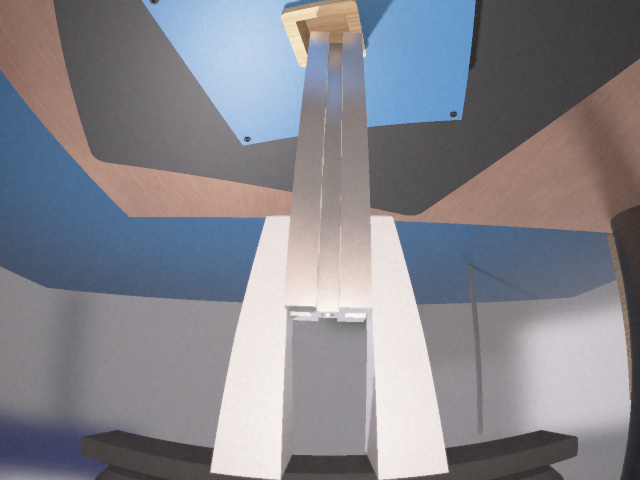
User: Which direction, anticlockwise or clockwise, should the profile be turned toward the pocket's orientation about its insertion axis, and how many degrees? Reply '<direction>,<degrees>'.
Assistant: anticlockwise,12

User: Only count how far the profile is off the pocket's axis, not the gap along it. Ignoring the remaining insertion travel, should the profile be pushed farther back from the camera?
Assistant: No.

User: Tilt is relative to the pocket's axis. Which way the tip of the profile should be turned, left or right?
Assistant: It should be turned to the left.

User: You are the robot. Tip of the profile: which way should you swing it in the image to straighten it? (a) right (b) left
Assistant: b

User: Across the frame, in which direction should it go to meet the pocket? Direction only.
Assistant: left

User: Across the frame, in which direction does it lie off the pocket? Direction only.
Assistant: right

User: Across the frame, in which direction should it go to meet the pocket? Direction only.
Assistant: left
